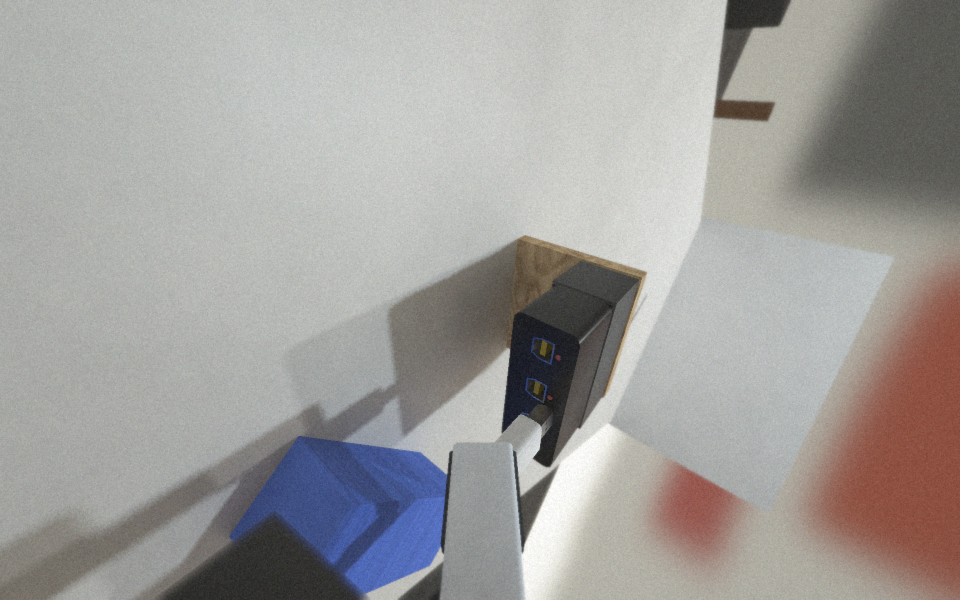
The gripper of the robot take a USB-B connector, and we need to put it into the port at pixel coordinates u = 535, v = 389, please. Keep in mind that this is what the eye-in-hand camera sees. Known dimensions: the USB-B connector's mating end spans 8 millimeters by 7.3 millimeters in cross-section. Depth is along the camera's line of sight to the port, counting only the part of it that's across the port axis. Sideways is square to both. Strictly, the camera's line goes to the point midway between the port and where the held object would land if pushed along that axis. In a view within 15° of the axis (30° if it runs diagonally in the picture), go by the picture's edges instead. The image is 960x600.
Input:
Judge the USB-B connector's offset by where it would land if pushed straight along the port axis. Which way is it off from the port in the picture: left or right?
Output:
Right
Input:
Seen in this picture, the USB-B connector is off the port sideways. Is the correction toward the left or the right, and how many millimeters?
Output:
Toward the left, 9 mm
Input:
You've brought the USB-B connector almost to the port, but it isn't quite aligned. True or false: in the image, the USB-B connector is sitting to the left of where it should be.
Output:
False
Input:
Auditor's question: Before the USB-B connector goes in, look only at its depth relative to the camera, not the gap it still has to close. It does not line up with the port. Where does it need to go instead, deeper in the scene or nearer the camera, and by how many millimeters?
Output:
Nearer the camera, 6 mm
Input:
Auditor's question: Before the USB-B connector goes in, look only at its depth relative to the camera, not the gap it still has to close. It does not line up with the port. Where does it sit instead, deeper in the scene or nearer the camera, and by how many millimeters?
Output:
Deeper in the scene, 6 mm
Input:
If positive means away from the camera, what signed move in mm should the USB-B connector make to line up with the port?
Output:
-6 mm
